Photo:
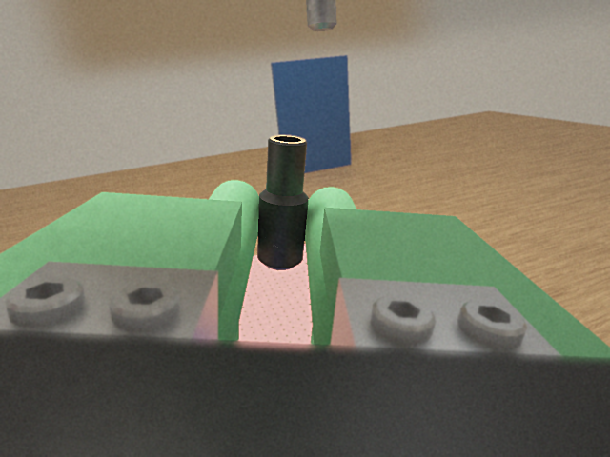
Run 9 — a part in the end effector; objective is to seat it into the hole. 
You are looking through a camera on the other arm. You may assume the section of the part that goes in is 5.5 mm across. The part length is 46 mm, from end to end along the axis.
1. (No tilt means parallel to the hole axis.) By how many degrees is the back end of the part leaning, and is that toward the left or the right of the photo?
9°, toward the left.

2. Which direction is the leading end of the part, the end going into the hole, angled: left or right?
right

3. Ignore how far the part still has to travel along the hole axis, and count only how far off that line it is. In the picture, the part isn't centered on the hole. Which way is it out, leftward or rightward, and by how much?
Rightward, 5.3 mm

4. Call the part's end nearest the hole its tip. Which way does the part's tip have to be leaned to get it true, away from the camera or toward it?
Away

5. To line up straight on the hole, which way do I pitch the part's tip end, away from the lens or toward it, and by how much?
Away from the lens, 5°

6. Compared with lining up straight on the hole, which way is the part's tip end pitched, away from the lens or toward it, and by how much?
Toward the lens, 5°

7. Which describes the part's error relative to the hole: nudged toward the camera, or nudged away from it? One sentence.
It's nudged toward the camera.
